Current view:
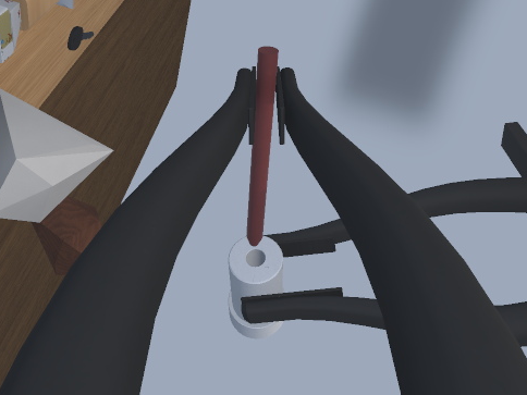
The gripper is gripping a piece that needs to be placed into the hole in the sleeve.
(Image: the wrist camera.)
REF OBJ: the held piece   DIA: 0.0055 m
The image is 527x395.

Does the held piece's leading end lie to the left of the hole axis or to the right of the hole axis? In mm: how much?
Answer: Left, 0.3 mm
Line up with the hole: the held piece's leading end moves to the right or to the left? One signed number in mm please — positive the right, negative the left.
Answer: 0.3
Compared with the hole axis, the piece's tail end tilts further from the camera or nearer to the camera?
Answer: Further
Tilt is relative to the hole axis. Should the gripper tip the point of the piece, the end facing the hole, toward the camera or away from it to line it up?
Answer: Away from it
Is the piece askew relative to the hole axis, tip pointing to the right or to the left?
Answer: Left
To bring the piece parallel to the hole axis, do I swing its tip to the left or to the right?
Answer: Right
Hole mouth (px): (255, 257)
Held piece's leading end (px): (254, 242)
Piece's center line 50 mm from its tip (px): (263, 116)
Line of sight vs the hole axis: 34°
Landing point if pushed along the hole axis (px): (254, 256)
